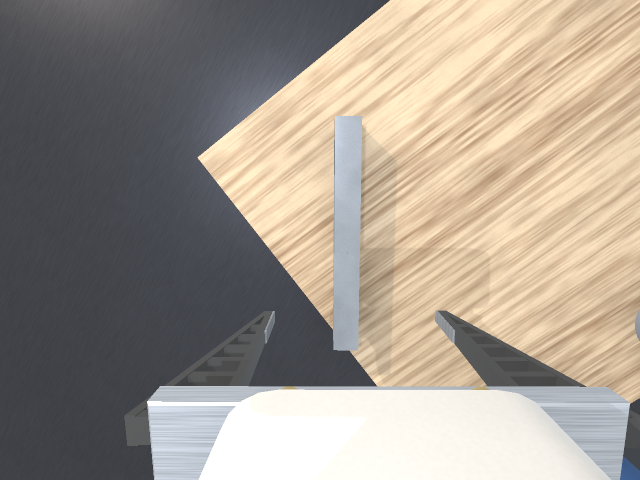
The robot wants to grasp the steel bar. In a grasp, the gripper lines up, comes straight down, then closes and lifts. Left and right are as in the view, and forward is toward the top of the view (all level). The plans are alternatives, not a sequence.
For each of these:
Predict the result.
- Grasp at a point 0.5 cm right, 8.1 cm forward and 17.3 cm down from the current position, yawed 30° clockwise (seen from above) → It swings in the fingers, since they grip too far from its center of mass.
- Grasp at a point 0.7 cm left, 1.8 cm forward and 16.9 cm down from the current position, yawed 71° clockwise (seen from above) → A finger hits the steel bar on the way in.
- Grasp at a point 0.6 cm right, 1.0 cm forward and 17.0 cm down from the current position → It's held firmly, and lifts cleanly.
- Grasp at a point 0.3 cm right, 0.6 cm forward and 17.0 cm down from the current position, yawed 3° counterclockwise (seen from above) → It's held firmly, and lifts cleanly.
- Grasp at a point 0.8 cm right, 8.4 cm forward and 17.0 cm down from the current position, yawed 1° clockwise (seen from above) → It swings in the fingers, since they grip too far from its center of mass.
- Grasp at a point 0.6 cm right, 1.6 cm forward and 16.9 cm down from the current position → It's held firmly, and lifts cleanly.
